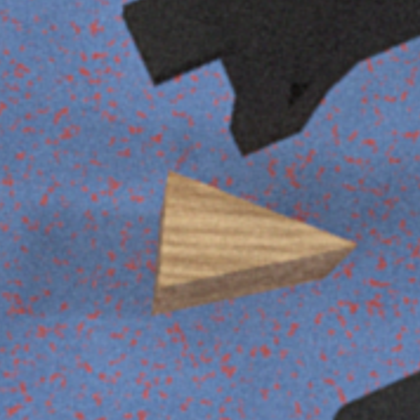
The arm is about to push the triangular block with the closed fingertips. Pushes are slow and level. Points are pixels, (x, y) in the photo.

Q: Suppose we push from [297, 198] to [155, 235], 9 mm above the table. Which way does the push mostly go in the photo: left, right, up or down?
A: left

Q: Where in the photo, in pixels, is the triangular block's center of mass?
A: [219, 253]

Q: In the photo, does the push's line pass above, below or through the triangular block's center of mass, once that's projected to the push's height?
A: Above it

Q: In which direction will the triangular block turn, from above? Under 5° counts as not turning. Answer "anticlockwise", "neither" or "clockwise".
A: anticlockwise
